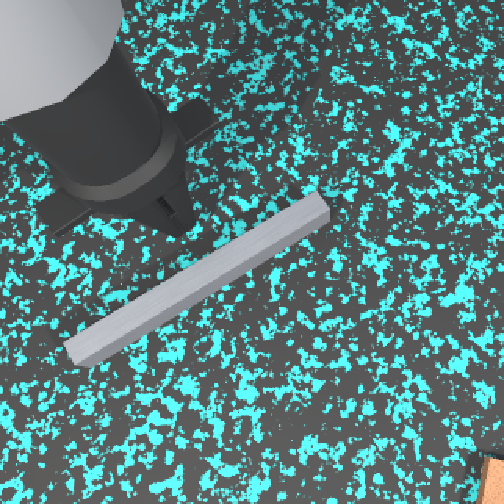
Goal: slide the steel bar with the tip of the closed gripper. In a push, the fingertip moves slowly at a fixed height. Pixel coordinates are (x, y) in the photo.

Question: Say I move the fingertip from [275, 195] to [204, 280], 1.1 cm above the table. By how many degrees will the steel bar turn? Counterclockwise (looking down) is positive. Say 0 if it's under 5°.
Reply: -8
